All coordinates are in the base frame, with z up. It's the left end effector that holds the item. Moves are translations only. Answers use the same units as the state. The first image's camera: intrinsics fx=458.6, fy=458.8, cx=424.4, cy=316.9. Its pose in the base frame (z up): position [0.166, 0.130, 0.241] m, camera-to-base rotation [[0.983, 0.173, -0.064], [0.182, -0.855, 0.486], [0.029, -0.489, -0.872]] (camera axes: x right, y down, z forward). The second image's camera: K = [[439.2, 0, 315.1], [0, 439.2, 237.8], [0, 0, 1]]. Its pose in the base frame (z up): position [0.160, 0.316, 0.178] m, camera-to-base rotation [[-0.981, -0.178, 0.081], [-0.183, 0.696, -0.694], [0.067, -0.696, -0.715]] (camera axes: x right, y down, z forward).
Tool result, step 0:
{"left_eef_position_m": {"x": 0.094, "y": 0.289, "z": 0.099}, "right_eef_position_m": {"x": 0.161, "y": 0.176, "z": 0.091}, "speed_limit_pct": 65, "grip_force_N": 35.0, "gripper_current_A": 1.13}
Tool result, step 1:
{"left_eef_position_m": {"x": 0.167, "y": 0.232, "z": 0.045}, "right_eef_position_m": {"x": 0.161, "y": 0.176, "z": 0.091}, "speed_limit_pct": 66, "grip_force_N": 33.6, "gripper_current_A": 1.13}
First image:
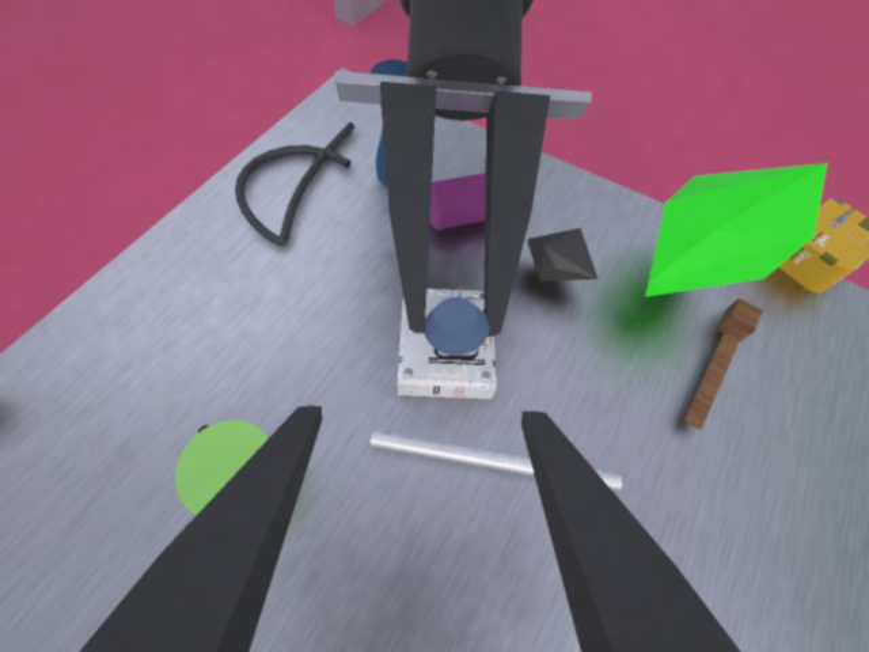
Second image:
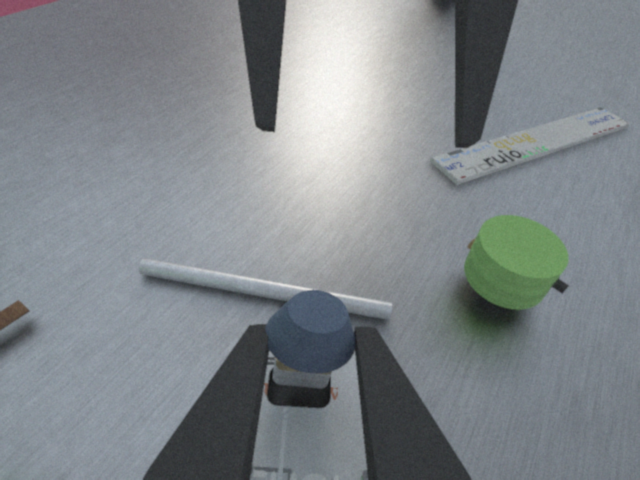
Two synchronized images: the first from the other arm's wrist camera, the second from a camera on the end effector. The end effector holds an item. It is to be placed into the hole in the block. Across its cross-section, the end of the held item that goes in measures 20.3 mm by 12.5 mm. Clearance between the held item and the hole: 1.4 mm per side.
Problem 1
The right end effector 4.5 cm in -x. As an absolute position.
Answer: {"x": 0.116, "y": 0.176, "z": 0.091}
